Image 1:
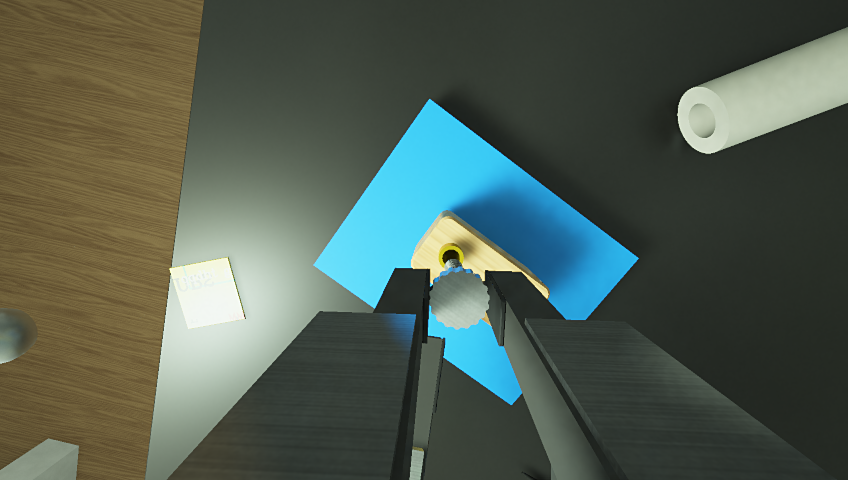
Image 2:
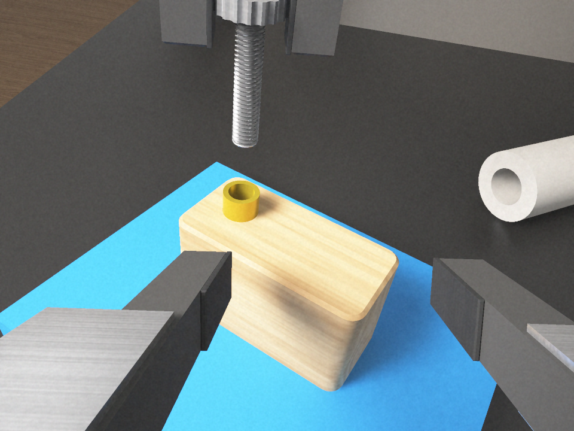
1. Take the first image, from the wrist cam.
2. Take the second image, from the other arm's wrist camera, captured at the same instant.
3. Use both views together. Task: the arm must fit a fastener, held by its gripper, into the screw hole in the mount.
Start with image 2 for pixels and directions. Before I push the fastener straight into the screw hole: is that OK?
Yes. It's lined up and straight, so guide it straight in.
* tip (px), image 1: [453, 267]
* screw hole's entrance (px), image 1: [451, 258]
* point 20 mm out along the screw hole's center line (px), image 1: [452, 267]
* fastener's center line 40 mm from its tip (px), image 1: [458, 296]
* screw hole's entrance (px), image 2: [241, 191]
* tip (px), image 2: [244, 141]
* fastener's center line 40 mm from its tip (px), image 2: [251, 5]
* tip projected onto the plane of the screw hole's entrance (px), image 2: [242, 191]
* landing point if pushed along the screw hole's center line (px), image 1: [451, 257]
